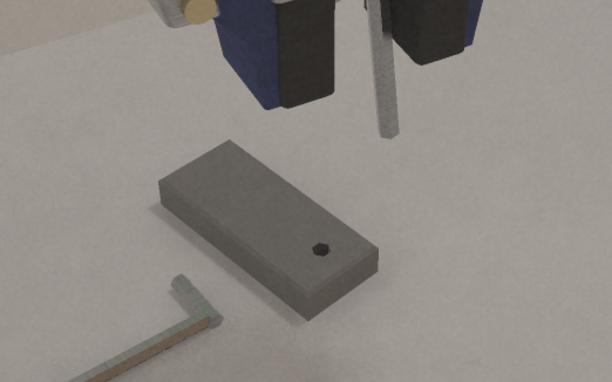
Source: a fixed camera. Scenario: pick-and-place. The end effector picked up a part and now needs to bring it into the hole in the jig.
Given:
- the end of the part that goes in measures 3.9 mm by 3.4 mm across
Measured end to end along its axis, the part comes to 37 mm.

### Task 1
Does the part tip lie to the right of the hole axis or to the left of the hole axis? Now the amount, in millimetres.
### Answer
right, 12.3 mm
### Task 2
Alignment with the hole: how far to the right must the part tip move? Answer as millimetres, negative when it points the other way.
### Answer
-12.3
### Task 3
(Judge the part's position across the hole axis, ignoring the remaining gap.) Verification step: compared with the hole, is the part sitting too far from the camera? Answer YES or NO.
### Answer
NO
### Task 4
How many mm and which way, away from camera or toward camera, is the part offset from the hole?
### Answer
14.3 mm toward the camera.
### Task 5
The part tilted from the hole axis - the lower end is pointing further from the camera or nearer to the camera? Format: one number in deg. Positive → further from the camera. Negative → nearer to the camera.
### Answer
2
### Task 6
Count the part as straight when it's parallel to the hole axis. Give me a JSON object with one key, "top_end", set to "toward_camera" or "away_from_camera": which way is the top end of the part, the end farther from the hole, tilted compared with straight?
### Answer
{"top_end": "toward_camera"}
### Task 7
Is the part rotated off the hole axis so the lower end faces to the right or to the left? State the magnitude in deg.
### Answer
right, 6°
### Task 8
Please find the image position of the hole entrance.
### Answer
(321, 249)
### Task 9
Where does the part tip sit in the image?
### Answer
(388, 133)
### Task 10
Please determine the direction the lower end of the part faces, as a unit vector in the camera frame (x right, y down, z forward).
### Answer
[0.04, 0.66, 0.75]
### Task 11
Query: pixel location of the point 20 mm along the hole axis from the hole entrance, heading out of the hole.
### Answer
(320, 178)
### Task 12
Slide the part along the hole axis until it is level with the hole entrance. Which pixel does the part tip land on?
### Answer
(380, 301)
